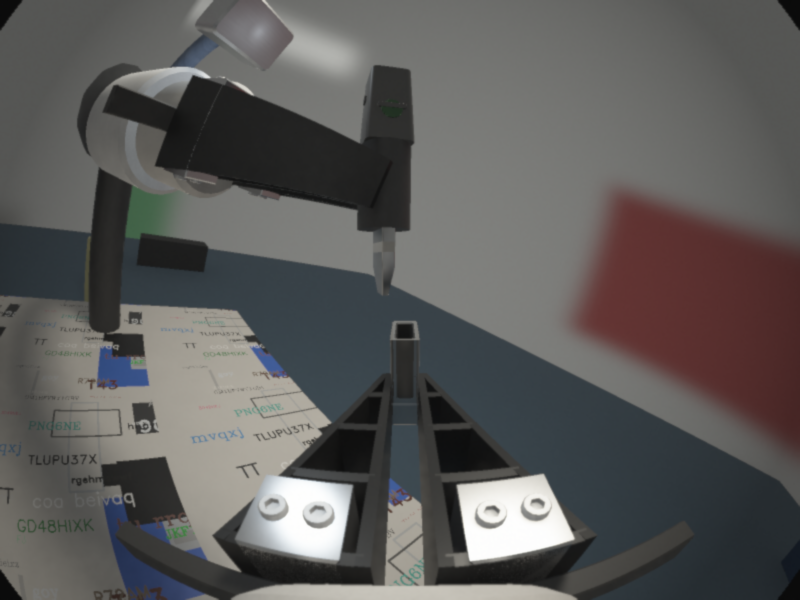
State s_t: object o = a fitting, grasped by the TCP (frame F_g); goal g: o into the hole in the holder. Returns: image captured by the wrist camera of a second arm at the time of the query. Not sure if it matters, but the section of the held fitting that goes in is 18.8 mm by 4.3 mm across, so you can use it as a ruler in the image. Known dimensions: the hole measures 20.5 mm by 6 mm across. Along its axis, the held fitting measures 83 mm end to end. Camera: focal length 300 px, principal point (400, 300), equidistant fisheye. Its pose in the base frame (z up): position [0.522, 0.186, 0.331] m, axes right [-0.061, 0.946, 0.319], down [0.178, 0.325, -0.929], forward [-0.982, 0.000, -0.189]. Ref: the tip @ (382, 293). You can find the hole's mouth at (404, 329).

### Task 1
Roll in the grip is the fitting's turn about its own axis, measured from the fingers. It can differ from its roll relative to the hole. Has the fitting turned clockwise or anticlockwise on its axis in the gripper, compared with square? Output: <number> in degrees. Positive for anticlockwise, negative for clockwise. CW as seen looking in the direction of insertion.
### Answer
24.9
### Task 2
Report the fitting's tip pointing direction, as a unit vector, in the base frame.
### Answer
[0.03, 0.31, -0.95]
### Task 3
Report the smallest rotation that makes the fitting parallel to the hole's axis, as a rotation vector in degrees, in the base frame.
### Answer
[1, 2, 1]
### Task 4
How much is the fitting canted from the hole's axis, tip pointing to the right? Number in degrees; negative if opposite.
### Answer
-1.3
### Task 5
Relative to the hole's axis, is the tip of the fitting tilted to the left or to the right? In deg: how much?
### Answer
1.3° left
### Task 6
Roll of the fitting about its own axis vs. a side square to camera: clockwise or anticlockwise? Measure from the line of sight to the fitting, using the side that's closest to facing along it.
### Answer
Anticlockwise
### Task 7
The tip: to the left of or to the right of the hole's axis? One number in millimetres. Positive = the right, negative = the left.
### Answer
-8
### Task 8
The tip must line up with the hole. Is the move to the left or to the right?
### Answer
Right
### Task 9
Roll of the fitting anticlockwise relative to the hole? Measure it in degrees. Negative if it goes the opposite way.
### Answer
15.2
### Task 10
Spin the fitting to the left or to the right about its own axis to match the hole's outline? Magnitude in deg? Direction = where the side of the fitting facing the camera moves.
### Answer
15.2° left
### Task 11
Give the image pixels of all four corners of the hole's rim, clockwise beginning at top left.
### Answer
(397, 322), (412, 322), (413, 338), (395, 338)
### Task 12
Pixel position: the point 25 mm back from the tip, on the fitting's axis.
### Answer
(383, 222)
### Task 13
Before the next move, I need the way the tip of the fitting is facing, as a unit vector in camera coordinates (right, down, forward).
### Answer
[-0.01, 0.99, 0.15]
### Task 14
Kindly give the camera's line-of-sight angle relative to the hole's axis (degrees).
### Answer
74.0
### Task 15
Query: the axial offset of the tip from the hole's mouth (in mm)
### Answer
13
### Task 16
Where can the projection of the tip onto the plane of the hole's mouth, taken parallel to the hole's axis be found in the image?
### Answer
(383, 330)
